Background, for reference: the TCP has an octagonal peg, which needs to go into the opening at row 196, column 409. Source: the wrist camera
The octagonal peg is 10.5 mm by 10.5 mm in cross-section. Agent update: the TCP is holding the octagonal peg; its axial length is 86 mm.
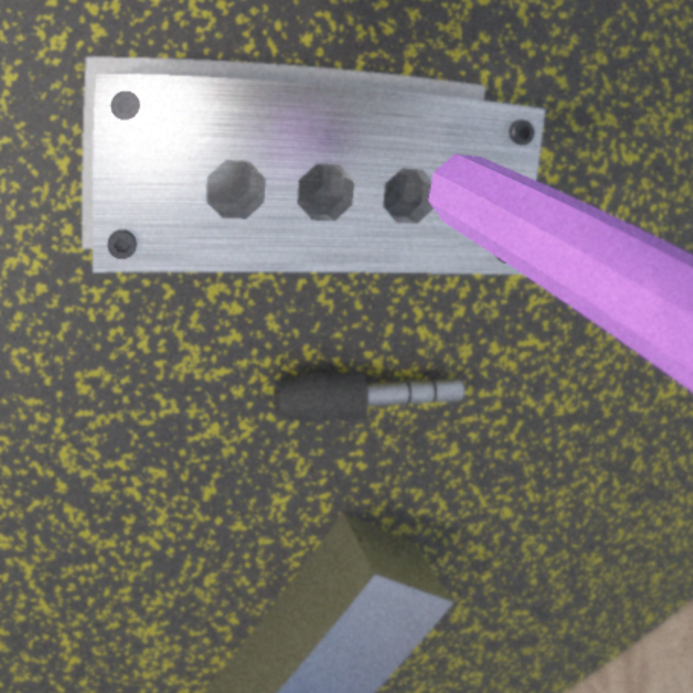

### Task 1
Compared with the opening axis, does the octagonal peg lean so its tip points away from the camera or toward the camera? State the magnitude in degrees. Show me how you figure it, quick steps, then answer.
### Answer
Tip at (462, 189)
30 mm back along its center line: (582, 255)
If it were straight, that would be at (576, 234)
The difference has a component of 14.6 px away from the camera
At about 6.84 px/mm, that's 14.6 / 6.84 = 2.1 mm
Its tail end leans asin(2.1 / 30) = 4° that way, so its tip points toward the camera
So: Toward, 4 deg
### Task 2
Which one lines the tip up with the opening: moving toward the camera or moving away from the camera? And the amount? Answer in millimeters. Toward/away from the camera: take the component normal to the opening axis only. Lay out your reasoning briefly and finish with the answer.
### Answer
Tip at (462, 189), opening at (409, 196)
Gap along the axis ≈ 35.3 mm
Pushed straight in, it lands at (382, 159)
Its miss has a component of 39.7 px toward the camera
Scale that way ≈ 4.71 px/mm
Offset = 39.7 / 4.71 = 8.4 mm
So: Away, 8.4 mm
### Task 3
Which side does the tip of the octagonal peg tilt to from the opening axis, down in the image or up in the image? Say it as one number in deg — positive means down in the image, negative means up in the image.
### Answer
-4
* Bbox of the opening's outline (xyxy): [383, 168, 435, 223]
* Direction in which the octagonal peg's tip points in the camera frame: [-0.31, -0.41, 0.86]
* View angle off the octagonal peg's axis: 32 deg
